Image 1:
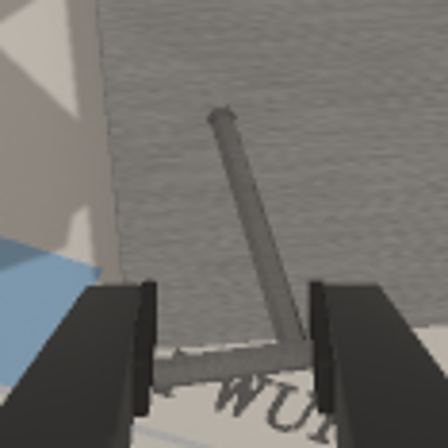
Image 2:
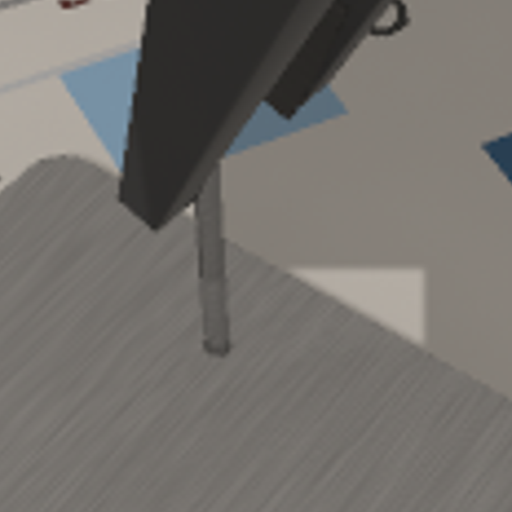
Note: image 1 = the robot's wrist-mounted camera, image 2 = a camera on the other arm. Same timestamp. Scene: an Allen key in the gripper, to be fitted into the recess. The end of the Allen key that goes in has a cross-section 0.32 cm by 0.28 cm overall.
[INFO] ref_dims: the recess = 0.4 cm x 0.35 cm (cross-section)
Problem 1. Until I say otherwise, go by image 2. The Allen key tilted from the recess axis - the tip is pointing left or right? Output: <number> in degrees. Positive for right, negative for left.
4

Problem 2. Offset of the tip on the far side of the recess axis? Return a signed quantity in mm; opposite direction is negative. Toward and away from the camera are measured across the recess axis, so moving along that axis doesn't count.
-0.1

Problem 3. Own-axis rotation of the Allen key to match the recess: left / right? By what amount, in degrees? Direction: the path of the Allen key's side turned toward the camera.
Can't tell exactly from this view: somewhere between 11° left and 30° right. I'd look again from closer, or from another side.

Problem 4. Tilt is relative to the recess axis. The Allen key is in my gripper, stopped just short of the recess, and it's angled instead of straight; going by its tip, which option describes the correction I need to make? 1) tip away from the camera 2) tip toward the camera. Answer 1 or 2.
2
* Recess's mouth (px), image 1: [221, 118]
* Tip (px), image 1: [223, 125]
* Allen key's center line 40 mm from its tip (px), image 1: [288, 330]
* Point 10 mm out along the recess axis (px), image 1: [227, 163]
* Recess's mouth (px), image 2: [217, 345]
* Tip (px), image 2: [217, 338]
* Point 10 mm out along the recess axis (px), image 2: [219, 295]
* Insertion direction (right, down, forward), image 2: [-0.03, 0.66, 0.75]
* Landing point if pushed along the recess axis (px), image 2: [216, 345]
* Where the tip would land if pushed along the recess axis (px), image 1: [223, 118]

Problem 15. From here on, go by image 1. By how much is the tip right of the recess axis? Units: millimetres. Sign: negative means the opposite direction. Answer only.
0.1
